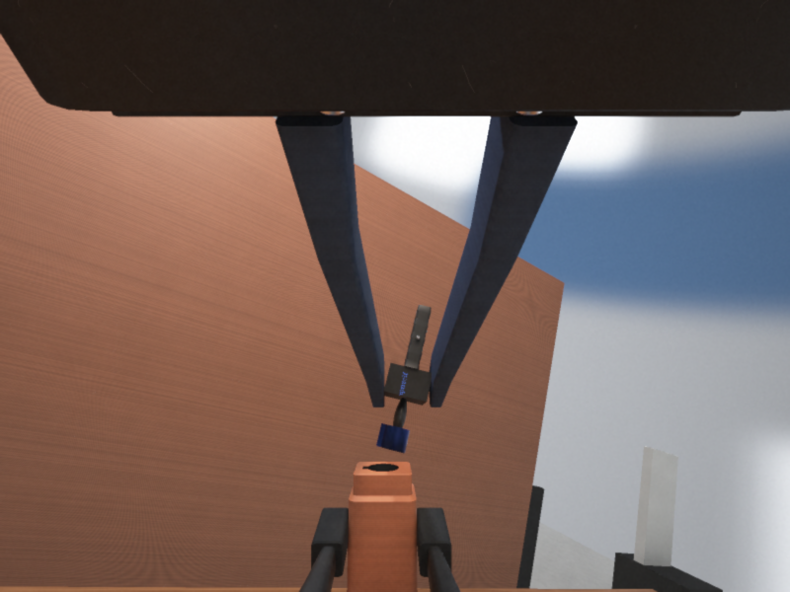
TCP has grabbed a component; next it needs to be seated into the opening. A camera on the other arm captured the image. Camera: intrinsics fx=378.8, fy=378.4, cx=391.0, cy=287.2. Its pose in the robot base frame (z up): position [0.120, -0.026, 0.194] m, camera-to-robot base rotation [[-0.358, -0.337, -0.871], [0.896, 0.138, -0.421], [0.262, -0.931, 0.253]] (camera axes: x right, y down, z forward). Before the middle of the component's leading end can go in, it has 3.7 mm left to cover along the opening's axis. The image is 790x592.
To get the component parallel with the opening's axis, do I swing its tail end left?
yes

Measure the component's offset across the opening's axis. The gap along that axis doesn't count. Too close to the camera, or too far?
Too far.

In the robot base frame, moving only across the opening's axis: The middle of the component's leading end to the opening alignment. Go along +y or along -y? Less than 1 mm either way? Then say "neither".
+y

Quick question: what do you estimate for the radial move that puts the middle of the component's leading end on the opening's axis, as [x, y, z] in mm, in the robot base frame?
[12.2, 1.3, -1.6]

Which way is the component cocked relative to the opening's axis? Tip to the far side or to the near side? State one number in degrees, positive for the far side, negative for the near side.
-10.0

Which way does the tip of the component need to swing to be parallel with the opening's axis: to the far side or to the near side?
far side

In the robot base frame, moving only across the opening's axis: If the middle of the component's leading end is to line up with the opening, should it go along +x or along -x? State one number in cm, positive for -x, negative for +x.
-1.2

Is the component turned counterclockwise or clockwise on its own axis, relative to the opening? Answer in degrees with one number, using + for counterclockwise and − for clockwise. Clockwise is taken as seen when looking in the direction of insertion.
0.0

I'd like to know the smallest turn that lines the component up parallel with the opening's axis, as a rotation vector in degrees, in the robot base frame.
[9, 14, 2]

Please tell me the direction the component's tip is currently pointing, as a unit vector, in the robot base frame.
[0.09, 0.07, -0.99]

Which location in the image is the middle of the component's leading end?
[392, 450]

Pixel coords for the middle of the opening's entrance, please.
[383, 467]

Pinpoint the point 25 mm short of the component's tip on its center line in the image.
[405, 389]

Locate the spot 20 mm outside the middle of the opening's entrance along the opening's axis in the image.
[383, 412]

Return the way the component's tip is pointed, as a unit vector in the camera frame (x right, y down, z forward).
[-0.23, 0.90, -0.36]

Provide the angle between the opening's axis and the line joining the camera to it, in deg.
76.2

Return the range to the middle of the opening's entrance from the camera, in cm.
15.9 cm

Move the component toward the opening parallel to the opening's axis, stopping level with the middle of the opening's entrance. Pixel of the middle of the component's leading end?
[392, 459]

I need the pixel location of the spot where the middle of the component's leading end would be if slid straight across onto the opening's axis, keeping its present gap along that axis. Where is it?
[383, 457]
